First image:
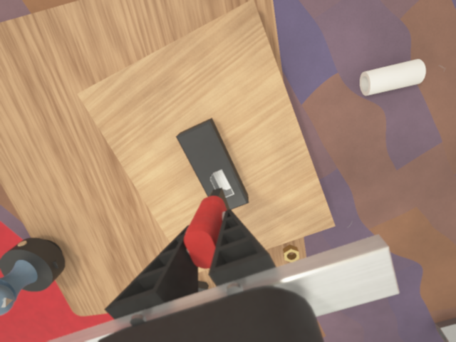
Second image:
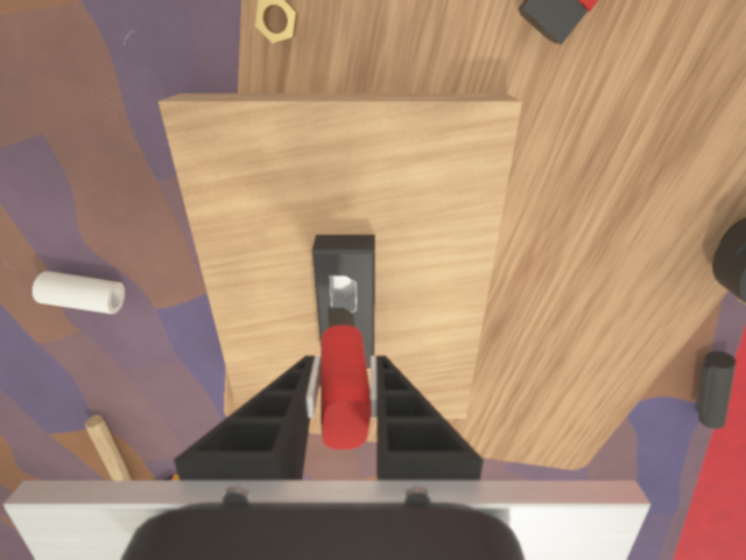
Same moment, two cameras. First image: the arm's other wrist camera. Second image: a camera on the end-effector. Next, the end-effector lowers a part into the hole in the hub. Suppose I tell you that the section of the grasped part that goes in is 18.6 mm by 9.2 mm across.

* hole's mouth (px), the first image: (221, 184)
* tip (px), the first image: (219, 202)
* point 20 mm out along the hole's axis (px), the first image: (218, 197)
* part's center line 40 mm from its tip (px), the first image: (203, 246)
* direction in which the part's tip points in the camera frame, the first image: [0.15, -0.38, 0.91]
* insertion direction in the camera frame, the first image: [0.04, -0.35, 0.94]
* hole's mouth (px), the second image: (343, 296)
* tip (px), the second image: (339, 327)
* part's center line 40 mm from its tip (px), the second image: (345, 418)
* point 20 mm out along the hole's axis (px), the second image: (340, 326)
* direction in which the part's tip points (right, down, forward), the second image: [-0.12, -0.54, 0.84]
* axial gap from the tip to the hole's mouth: 0.023 m
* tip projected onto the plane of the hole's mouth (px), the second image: (343, 292)
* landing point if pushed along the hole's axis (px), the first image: (222, 186)
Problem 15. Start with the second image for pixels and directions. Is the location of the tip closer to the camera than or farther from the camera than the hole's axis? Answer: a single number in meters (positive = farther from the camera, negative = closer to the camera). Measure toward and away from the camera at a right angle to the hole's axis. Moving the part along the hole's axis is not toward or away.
-0.002
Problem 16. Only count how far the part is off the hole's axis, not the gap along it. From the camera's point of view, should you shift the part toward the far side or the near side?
The far side
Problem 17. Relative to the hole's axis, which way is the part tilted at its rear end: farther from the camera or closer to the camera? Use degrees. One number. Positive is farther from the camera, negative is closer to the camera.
0
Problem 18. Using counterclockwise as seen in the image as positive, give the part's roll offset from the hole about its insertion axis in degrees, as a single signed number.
-6
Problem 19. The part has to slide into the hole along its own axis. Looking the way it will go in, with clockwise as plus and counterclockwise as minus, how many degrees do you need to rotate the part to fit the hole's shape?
-6°
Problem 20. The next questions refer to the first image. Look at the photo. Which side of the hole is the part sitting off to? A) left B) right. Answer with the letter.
B
